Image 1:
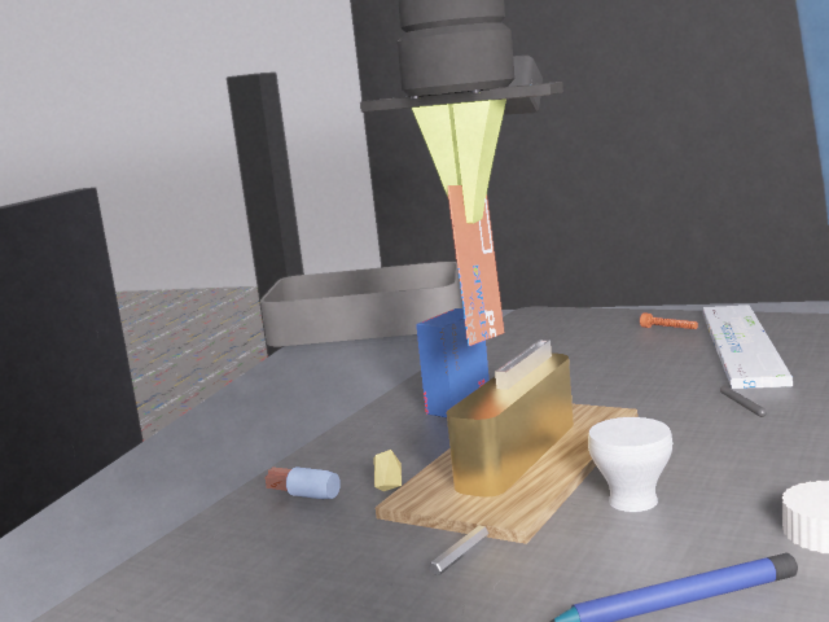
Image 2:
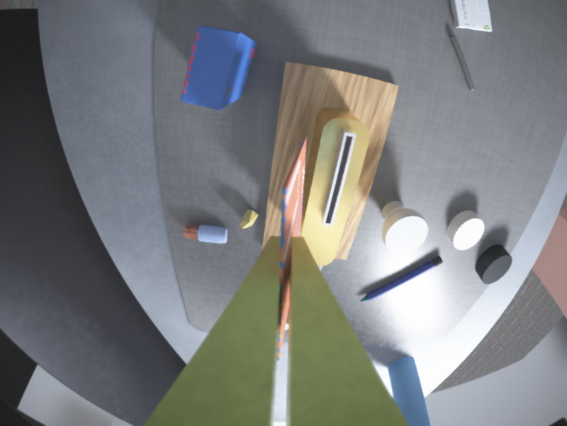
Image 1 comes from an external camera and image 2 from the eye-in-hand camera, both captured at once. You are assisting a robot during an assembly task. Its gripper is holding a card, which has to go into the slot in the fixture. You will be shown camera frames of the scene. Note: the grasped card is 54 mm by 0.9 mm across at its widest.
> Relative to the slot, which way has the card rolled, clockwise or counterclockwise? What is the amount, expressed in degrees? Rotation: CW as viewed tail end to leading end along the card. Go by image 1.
counterclockwise, 6.3°
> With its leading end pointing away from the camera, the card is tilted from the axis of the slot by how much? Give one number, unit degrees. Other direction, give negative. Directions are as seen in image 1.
-10.3
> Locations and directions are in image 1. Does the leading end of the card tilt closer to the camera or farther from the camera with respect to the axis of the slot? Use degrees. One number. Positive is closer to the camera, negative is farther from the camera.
10.3
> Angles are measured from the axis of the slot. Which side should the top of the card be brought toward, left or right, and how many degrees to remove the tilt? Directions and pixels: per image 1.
Right, 2.2°
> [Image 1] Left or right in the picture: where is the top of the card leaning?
Left
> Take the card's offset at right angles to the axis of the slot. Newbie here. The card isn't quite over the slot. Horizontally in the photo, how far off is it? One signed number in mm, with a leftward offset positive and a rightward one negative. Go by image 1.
+19.5 mm
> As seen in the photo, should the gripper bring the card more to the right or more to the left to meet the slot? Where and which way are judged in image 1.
It should bring it more to the right.
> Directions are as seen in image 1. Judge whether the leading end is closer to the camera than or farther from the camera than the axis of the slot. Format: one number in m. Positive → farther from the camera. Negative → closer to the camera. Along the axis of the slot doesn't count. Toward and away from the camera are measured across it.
0.0077
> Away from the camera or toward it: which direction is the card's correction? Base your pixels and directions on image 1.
Toward the camera.
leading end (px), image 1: [487, 339]
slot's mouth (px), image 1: [523, 355]
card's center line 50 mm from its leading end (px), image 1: [475, 250]
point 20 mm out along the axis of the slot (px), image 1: [521, 320]
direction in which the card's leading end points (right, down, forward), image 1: [0.13, 0.99, 0.05]
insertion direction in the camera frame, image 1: [0.11, 0.97, 0.24]
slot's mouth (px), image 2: [338, 183]
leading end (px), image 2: [302, 187]
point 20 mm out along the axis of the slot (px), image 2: [344, 200]
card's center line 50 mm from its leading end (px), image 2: [294, 229]
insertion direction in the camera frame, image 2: [0.03, -0.53, 0.84]
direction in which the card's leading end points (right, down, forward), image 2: [0.13, -0.39, 0.91]
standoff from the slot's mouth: 0.0087 m
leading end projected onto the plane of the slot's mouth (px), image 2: [302, 180]
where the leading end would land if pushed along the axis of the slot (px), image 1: [488, 354]
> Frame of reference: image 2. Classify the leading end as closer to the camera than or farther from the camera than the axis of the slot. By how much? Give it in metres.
closer, 0.0063 m
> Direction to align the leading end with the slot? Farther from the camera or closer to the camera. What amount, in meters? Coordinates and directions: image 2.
farther, 0.0063 m
